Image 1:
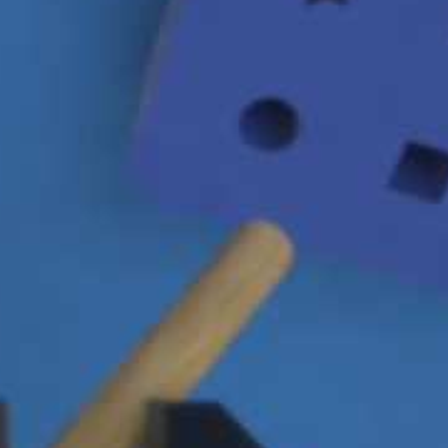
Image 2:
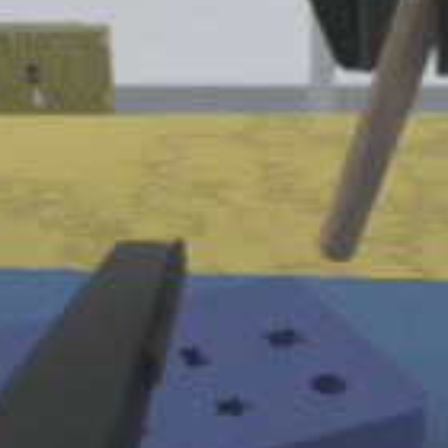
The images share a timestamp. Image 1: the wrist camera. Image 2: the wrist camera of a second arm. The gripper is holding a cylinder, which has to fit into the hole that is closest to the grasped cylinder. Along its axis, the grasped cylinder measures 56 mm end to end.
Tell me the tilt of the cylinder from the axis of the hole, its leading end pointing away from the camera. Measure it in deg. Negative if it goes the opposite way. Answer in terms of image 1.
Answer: 2.1
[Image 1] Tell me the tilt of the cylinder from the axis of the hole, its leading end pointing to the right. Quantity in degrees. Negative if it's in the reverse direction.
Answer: 22.1
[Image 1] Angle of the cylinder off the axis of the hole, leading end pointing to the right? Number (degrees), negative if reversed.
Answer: 22.1
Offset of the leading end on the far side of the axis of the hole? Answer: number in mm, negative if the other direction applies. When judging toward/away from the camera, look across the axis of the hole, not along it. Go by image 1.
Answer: 0.0
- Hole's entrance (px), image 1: (268, 126)
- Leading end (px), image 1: (262, 249)
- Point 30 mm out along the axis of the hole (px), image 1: (264, 251)
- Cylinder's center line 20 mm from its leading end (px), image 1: (189, 336)
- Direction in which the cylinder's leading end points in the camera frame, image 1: [0.48, -0.56, 0.67]
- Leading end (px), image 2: (335, 248)
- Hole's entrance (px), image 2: (329, 383)
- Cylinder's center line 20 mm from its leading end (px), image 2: (366, 162)
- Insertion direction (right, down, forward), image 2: [-0.02, 0.91, 0.41]
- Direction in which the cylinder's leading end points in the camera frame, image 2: [-0.26, 0.72, 0.64]
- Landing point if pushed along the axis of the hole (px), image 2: (330, 383)
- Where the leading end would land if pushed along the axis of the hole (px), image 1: (266, 126)
